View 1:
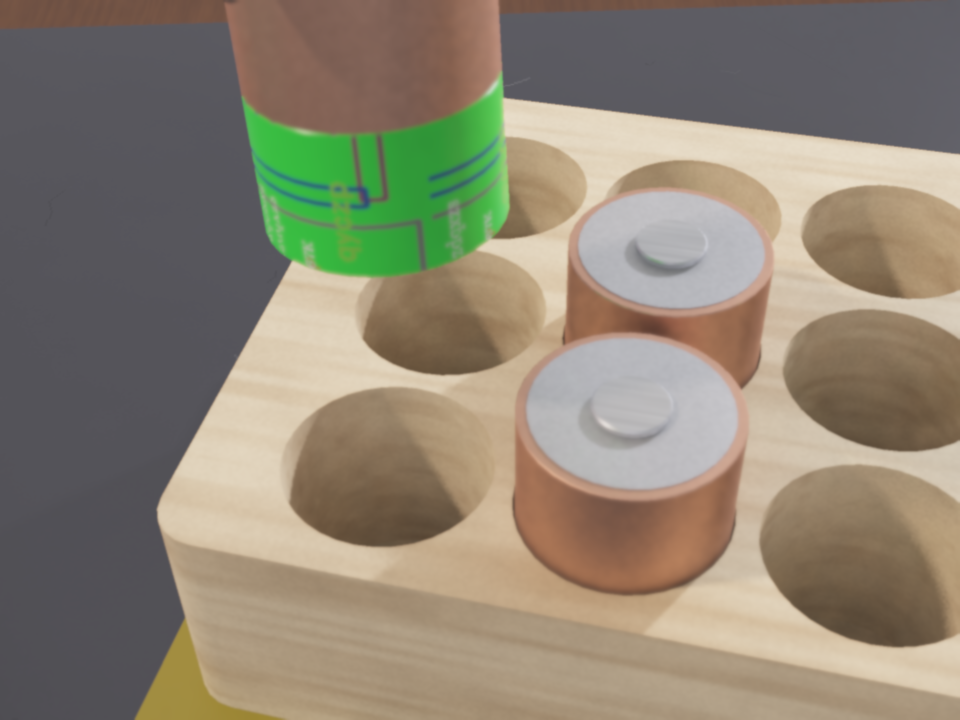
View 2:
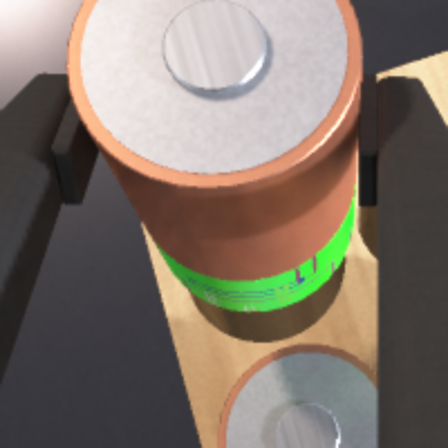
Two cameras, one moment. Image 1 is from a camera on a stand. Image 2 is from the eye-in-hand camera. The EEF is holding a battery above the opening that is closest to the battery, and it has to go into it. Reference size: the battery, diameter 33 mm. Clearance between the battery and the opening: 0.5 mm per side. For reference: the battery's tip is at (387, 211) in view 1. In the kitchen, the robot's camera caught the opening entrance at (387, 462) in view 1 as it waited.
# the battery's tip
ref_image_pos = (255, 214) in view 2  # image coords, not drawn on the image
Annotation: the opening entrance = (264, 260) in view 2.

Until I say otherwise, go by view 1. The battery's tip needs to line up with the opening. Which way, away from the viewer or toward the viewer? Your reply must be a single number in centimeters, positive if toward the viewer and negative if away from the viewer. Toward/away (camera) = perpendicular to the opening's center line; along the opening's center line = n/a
0.36
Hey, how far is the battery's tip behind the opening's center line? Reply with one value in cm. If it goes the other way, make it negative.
0.36
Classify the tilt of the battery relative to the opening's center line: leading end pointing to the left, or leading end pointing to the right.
Right
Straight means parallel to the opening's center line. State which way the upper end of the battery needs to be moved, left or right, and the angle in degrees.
Right, 2 degrees
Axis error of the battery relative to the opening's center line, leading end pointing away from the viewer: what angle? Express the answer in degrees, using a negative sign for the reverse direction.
-6
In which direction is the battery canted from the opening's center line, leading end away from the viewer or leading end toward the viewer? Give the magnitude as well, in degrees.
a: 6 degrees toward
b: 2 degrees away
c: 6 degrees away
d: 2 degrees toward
a
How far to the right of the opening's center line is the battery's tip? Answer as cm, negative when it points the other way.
0.32
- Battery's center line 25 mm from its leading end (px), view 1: (367, 38)
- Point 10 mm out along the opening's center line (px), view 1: (383, 418)
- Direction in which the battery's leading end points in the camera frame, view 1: [0.06, 0.79, 0.61]
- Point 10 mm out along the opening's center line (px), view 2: (258, 252)
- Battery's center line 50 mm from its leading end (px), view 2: (225, 89)
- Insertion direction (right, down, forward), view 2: [0.02, 0.29, 0.96]
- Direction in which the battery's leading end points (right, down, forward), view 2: [-0.04, 0.37, 0.93]
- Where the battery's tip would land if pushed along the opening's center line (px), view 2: (287, 261)
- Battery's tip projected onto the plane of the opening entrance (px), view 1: (406, 443)
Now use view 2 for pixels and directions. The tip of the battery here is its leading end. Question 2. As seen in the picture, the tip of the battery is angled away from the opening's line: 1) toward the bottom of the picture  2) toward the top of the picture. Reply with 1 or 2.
1
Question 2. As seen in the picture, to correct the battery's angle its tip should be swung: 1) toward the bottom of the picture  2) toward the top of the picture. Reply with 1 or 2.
2
